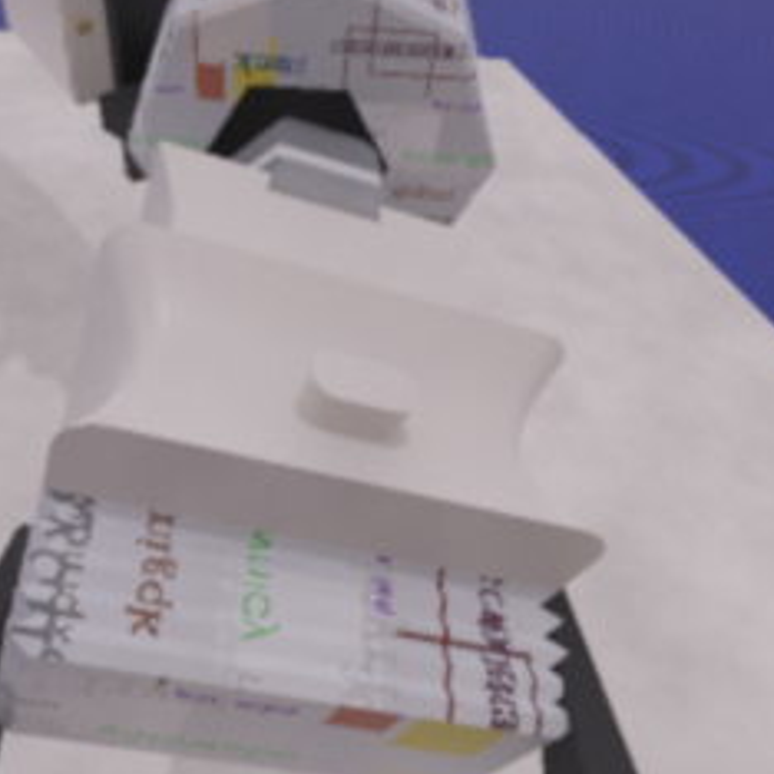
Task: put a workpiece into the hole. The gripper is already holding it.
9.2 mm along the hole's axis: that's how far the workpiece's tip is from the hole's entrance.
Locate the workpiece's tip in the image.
[301, 183]
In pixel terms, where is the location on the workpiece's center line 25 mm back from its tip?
[296, 286]
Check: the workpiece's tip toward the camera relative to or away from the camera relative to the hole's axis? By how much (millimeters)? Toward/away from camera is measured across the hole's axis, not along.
Toward, 2.2 mm
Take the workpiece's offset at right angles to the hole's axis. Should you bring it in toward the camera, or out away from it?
Out away from it
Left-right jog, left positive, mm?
1.4 mm
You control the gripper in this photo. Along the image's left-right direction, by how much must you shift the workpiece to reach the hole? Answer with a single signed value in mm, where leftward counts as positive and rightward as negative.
+1.4 mm
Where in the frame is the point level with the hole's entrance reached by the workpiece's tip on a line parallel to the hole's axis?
[303, 152]
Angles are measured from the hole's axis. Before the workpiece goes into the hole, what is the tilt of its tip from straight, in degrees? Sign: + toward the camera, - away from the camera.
+2°
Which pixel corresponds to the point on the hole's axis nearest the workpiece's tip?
[292, 193]
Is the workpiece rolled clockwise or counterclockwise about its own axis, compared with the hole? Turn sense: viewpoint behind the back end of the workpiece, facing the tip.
Clockwise
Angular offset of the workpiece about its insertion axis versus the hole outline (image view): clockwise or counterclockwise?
clockwise
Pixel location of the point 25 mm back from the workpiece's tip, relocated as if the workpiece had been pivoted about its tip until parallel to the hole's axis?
[294, 280]
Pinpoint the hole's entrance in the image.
[295, 162]
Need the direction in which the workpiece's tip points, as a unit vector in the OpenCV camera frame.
[0.04, -0.79, 0.61]
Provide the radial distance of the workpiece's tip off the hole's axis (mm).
2.6 mm
